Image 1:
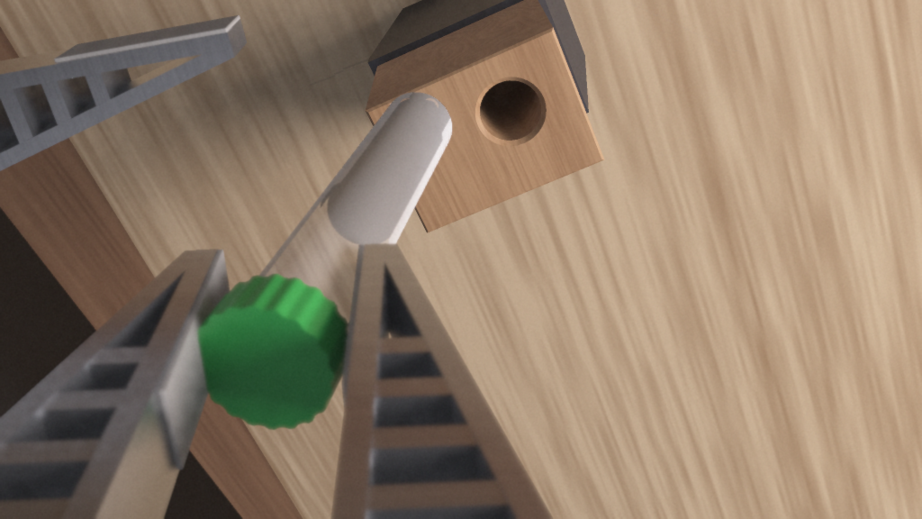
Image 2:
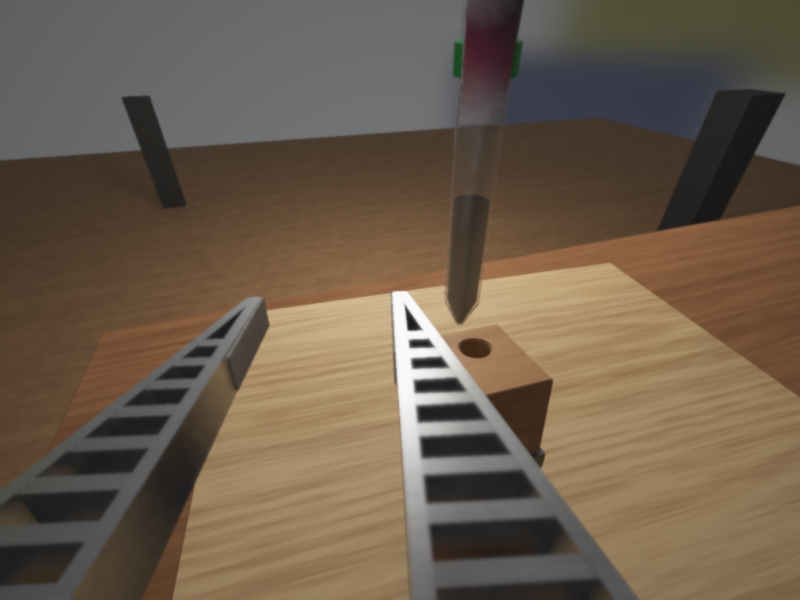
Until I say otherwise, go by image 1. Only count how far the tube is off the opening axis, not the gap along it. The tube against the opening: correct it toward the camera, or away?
away

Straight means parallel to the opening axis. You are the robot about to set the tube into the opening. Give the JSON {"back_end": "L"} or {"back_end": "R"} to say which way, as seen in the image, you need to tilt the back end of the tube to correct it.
{"back_end": "R"}

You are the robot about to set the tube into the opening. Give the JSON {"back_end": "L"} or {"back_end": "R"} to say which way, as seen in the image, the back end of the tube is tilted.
{"back_end": "L"}

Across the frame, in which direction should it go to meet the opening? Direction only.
right

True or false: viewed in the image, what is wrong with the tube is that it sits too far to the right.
False
